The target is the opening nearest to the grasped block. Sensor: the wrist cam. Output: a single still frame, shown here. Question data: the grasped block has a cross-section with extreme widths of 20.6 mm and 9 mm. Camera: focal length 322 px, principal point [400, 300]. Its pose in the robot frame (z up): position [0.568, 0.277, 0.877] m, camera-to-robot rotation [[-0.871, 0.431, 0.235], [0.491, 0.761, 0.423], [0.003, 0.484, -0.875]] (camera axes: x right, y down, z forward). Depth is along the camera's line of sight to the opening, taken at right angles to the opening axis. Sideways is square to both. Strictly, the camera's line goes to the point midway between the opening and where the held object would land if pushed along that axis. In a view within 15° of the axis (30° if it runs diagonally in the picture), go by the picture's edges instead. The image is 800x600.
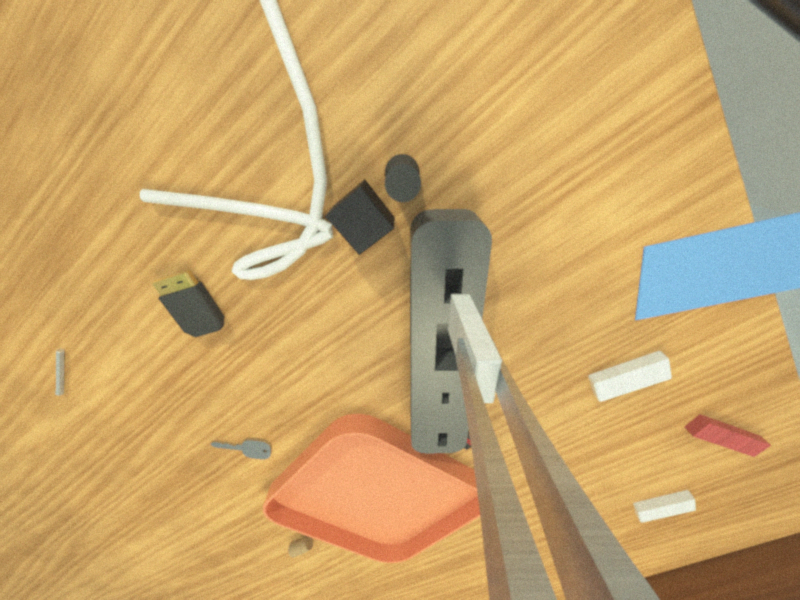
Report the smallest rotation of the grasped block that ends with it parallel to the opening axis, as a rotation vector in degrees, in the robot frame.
[1, 2, 0]
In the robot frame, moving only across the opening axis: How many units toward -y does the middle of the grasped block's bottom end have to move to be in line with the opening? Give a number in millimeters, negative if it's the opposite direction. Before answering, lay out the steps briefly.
Move to the right ≈ 1.7 mm, along [-0.99, 0.16, 0.00]
Move further from the camera ≈ -3.9 mm, along [0.16, 0.99, 0.00]
y: 1.7 × 0.16 + -3.9 × 0.99 = -3.6 mm
=> +3.6
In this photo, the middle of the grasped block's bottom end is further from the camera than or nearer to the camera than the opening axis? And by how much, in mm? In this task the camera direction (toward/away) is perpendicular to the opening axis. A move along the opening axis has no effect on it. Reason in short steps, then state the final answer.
Tip at [458, 311], opening at [453, 286]
Gap along the axis ≈ 20.1 mm
Pushed straight in, it lands at [452, 293]
Its miss has a component of 6.1 px further from the camera
Scale that way ≈ 1.58 px/mm
Offset = 6.1 / 1.58 = 3.9 mm
=> 3.9 mm further
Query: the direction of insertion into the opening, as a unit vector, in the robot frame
[0.00, 0.00, -1.00]
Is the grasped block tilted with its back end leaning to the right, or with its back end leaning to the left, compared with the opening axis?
Right
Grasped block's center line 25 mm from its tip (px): [469, 341]
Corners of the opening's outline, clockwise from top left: [445, 268], [463, 268], [460, 303], [443, 303]
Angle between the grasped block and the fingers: 3°
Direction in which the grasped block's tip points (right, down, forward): [-0.04, -0.48, 0.88]
